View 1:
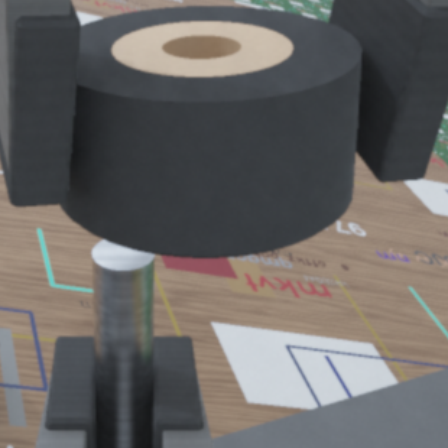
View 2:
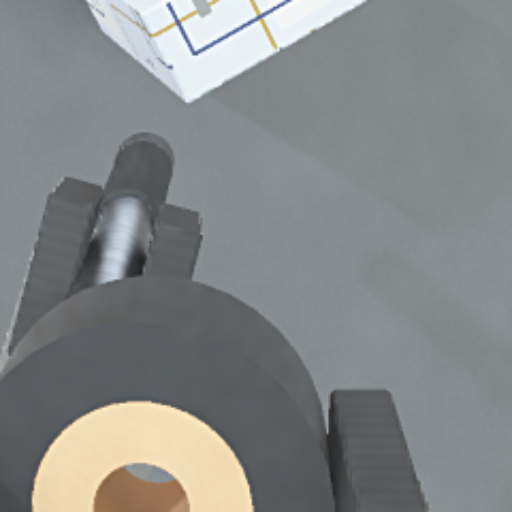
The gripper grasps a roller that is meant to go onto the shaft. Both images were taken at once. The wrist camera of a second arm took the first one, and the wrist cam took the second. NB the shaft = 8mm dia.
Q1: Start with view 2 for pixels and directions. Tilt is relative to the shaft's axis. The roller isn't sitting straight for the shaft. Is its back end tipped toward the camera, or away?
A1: Toward
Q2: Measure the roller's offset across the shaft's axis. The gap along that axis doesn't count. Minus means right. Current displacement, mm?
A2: -9.4 mm
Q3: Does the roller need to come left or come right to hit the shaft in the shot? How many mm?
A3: Left, 9.4 mm
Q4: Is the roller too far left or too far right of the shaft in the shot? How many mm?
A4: Right, 9.4 mm
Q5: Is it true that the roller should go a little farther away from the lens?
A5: No
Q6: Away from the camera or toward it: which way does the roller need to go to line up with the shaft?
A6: toward
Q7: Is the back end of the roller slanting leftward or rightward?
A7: It slants leftward.
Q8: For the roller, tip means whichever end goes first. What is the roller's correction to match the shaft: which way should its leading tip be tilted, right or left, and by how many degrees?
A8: Left, 2 degrees
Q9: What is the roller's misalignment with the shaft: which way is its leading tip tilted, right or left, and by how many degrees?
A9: Right, 2 degrees
